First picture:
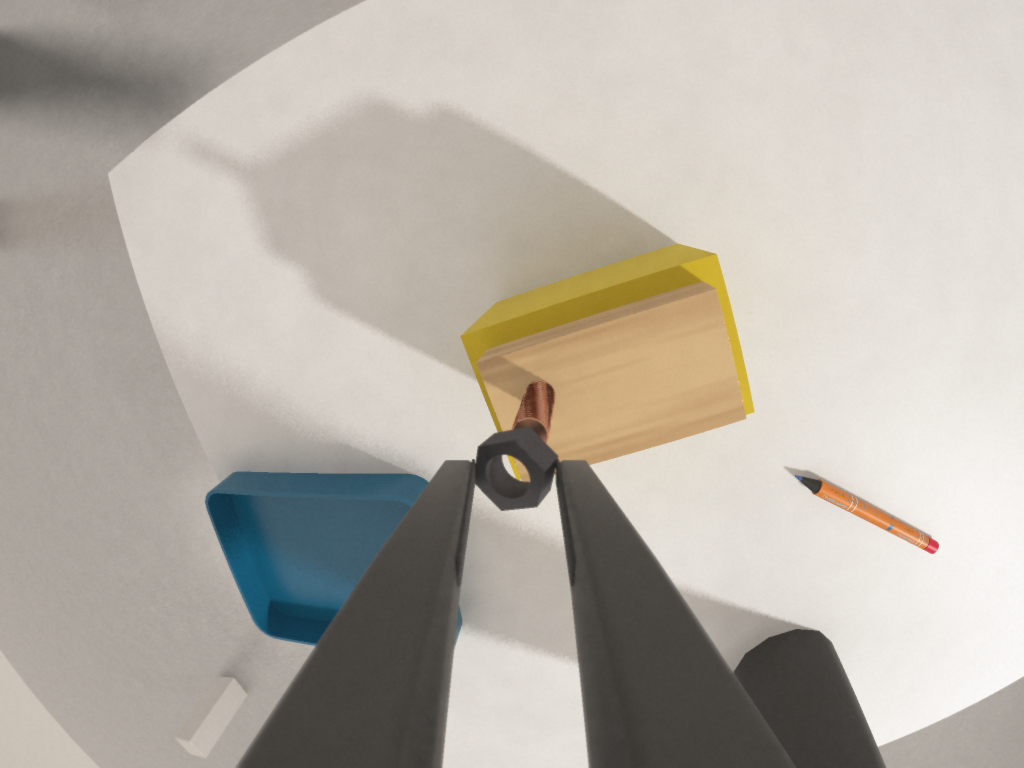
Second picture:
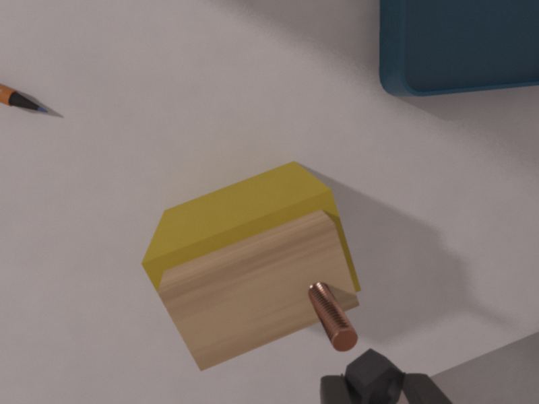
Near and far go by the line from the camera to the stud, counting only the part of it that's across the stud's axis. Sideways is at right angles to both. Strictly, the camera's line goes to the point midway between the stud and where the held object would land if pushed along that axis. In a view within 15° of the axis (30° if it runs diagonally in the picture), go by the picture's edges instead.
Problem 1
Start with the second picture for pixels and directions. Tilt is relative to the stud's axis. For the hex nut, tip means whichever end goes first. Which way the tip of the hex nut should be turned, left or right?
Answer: It should be turned to the right.

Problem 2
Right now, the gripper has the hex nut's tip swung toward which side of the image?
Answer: Left

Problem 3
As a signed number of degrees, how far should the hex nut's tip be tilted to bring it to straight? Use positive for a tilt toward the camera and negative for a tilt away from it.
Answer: -8°

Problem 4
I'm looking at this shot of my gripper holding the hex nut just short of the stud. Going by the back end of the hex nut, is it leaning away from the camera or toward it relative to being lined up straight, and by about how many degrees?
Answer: Away from the camera, 8°
